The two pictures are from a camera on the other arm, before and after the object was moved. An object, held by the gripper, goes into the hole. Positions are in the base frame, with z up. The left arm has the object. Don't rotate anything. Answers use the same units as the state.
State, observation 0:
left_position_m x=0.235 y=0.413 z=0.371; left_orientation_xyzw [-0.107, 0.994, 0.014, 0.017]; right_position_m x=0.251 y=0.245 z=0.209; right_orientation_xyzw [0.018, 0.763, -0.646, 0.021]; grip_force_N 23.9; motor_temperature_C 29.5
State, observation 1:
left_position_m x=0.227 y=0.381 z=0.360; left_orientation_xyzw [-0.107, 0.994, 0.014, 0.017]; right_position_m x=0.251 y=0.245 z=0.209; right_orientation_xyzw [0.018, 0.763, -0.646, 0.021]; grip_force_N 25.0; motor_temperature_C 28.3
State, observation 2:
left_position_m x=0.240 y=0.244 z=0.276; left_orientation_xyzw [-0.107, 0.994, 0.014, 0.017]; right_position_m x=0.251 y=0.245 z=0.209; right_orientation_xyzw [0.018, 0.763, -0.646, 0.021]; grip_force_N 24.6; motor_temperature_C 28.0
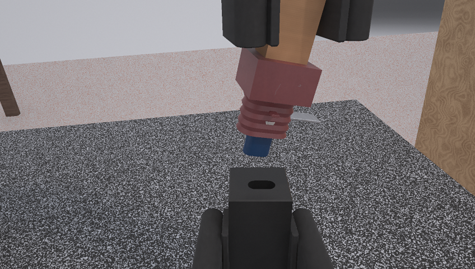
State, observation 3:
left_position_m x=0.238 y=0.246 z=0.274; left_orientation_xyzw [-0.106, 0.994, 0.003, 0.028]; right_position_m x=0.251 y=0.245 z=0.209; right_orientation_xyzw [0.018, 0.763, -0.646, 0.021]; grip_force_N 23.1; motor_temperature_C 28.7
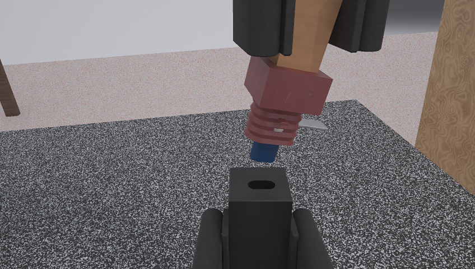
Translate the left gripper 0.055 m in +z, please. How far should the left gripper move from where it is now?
x=0.000 y=0.000 z=0.055

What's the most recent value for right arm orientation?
[0.018, 0.763, -0.646, 0.021]
